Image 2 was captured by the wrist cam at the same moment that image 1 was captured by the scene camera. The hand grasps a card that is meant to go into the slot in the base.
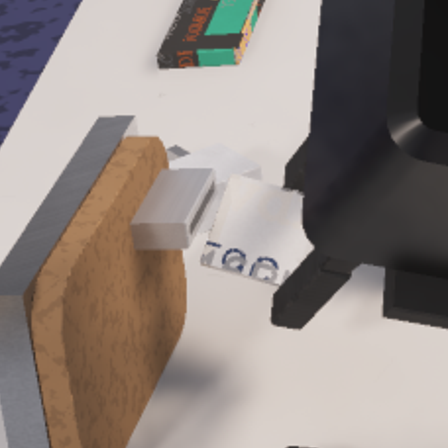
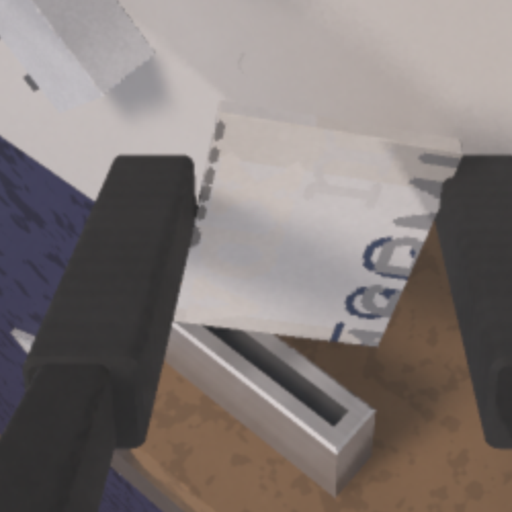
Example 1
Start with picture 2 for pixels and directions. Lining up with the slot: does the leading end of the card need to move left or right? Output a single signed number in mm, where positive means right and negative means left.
-2.2

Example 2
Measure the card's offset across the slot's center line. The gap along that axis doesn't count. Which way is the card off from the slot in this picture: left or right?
right

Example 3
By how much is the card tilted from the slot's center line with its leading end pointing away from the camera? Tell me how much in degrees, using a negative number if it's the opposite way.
-7

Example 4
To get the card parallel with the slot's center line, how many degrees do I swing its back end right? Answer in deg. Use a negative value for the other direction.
-14

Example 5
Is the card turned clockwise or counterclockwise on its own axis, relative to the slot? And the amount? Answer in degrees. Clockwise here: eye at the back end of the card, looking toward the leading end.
counterclockwise, 40°

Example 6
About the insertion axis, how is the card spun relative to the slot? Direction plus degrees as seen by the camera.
CCW 40°

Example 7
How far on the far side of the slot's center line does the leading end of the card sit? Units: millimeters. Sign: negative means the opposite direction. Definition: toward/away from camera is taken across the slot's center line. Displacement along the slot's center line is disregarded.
2.1
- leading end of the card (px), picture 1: [215, 218]
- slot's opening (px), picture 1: [202, 207]
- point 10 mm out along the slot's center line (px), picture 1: [242, 207]
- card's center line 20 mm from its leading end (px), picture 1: [293, 239]
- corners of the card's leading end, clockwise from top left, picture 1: [230, 173], [231, 176], [200, 265], [199, 262]
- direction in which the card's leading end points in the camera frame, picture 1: [-0.95, -0.23, 0.20]
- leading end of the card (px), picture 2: [277, 327]
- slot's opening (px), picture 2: [260, 357]
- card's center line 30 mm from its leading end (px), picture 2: [338, 141]
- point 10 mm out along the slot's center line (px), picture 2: [256, 314]
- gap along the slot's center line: 3.0 mm
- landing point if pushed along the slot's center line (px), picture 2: [277, 340]
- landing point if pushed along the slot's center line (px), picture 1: [204, 218]
